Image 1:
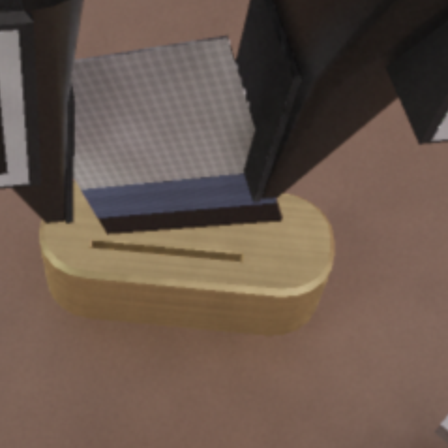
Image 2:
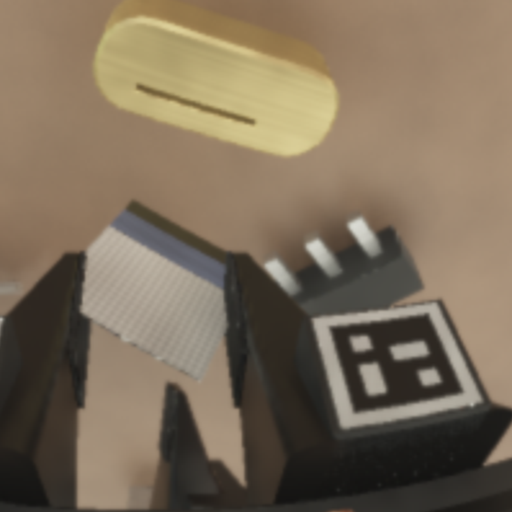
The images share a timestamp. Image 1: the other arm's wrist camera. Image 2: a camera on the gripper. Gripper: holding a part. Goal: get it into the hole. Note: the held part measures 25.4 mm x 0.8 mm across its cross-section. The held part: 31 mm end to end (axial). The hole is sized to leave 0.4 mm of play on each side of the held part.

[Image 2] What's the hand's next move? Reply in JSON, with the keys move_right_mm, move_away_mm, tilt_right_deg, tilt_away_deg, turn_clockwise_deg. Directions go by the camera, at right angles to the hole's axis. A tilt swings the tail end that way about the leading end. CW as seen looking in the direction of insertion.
{"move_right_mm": -0.1, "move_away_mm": -13.1, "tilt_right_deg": 18, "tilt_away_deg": 8, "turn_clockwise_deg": -3}
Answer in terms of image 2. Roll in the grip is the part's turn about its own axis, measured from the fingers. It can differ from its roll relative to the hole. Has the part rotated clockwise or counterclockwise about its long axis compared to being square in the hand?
clockwise
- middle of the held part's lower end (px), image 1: (191, 226)
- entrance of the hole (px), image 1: (166, 250)
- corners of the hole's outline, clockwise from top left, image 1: (92, 239), (242, 253), (241, 260), (91, 246)
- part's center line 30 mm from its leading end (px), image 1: (116, 59)
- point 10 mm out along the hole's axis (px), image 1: (168, 215)
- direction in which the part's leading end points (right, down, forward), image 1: [0.32, 0.49, 0.81]
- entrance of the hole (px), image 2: (196, 106)
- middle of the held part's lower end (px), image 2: (192, 234)
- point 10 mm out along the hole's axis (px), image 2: (195, 131)
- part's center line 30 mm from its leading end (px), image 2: (124, 335)
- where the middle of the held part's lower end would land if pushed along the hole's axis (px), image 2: (195, 158)
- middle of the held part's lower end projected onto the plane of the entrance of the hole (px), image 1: (183, 314)
